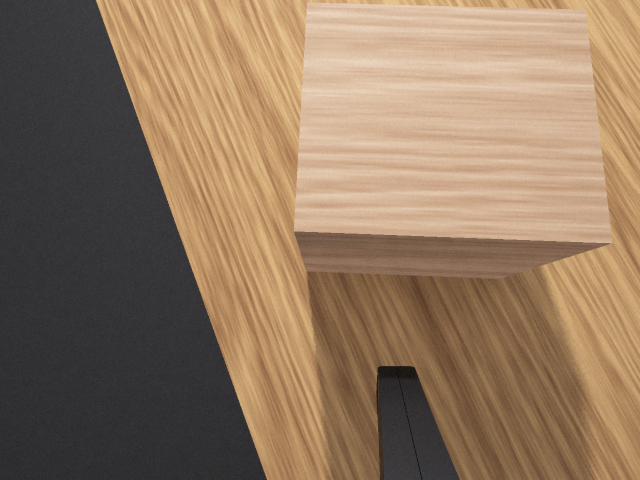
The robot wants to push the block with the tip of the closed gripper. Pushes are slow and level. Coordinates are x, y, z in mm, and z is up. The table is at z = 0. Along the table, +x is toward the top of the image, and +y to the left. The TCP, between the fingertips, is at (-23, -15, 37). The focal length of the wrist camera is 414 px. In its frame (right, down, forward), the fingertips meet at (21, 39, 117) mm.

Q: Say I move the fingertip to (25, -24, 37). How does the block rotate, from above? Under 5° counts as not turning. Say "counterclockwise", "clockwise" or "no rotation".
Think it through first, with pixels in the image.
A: The push goes from (394, 376) to (416, 214).
In the image, it goes mostly up.
The center of mass is at (419, 164). Projected to the push's height, it's at (422, 159).
The push's line passes through the center of mass.
Pushing up, through the center of mass, slides it with almost no turn.
Answer: no rotation

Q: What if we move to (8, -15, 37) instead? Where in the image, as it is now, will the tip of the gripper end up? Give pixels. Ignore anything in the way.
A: (390, 266)
